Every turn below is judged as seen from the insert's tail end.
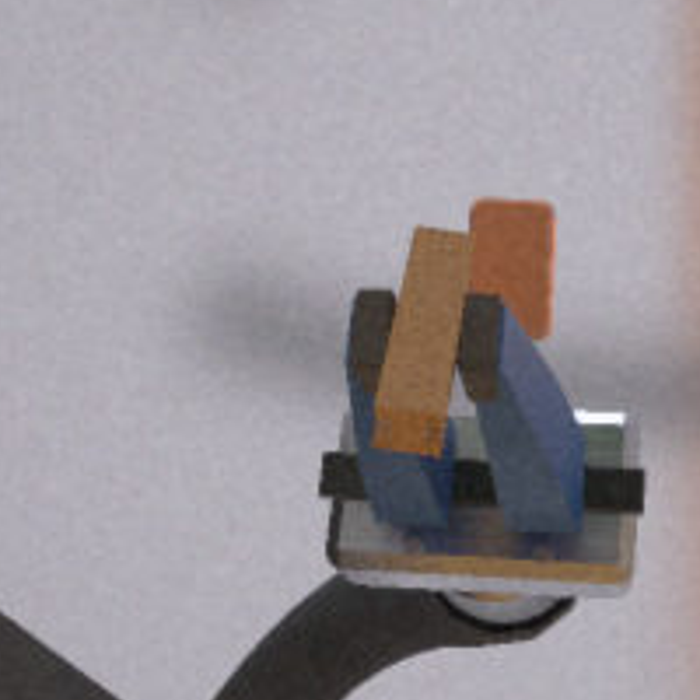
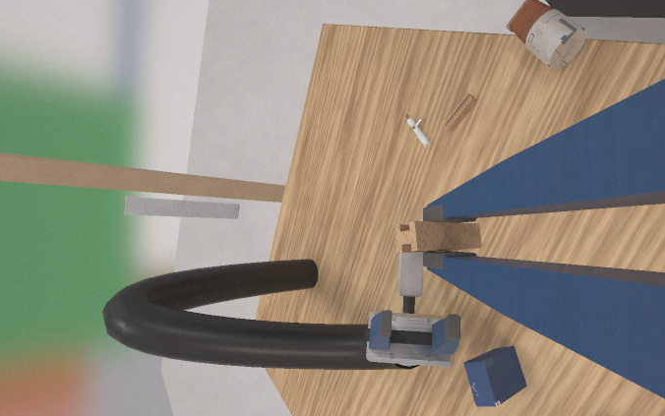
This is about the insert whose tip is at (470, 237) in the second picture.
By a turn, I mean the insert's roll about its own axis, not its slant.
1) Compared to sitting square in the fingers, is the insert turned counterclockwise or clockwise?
Counterclockwise
